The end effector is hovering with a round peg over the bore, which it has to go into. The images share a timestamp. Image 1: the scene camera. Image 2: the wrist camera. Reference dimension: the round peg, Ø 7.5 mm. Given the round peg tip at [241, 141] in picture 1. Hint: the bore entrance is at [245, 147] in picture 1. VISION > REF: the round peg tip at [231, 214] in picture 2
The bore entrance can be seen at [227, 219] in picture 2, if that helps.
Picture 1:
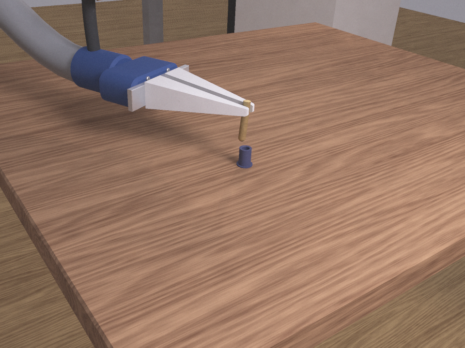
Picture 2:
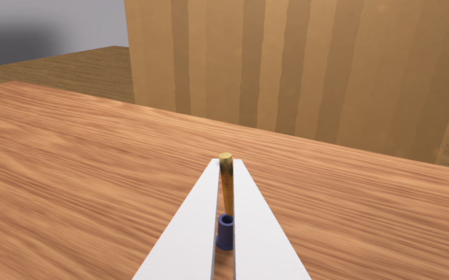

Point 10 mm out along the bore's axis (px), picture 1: [246, 138]
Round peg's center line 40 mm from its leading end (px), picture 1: [246, 102]
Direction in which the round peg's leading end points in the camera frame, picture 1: [-0.12, 0.90, 0.42]
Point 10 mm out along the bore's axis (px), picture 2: [228, 206]
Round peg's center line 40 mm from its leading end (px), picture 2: [225, 157]
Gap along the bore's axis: 7.1 mm
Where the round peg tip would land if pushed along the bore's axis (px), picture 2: [230, 223]
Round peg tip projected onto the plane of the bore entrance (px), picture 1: [241, 147]
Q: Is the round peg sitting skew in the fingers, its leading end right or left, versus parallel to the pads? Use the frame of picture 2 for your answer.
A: Right
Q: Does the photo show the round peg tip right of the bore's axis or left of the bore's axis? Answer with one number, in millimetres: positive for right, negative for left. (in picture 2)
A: 2.1
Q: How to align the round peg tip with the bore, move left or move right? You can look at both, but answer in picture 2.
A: Left
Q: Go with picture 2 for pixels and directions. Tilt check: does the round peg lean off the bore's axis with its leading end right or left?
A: Right
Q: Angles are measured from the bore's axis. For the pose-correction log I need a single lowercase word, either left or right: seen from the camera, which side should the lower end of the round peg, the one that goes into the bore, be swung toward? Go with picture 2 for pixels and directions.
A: left
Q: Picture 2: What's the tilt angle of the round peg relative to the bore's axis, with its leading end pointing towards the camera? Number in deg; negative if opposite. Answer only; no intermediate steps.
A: 1.2
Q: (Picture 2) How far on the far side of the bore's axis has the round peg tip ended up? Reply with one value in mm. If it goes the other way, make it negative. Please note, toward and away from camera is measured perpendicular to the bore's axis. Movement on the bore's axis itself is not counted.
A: -4.0
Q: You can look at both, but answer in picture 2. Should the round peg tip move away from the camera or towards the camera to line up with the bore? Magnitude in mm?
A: Away, 4.0 mm
